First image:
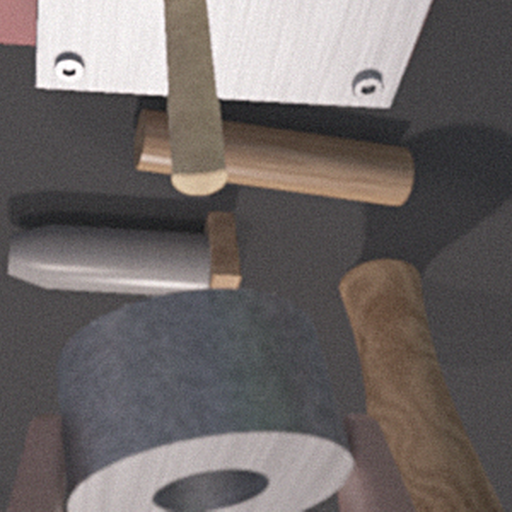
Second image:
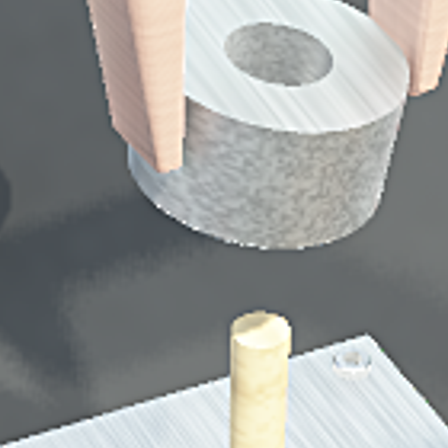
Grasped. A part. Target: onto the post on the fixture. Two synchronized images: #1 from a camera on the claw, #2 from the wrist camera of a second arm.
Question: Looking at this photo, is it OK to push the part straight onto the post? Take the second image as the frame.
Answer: Not yet. Swing the part's back end 9 deg left, pivoting on its leading end. Move the part 2.9 mm away from the camera. Then push it straight on.
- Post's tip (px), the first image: (199, 177)
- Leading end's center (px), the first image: (185, 353)
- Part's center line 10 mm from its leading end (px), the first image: (203, 453)
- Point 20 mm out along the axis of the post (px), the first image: (211, 328)
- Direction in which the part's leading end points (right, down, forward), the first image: [-0.11, -0.74, 0.66]
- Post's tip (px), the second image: (260, 330)
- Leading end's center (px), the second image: (254, 171)
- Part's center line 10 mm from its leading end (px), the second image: (272, 84)
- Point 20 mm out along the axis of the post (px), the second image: (266, 170)
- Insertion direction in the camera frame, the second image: [0.00, 0.67, 0.74]
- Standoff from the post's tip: 21.8 mm
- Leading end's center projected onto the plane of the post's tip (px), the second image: (248, 346)
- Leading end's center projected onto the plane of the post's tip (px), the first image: (175, 186)
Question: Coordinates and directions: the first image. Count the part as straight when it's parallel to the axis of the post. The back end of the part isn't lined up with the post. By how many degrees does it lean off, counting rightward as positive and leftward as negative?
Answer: +7°
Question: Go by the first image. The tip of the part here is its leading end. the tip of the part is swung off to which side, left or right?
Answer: left
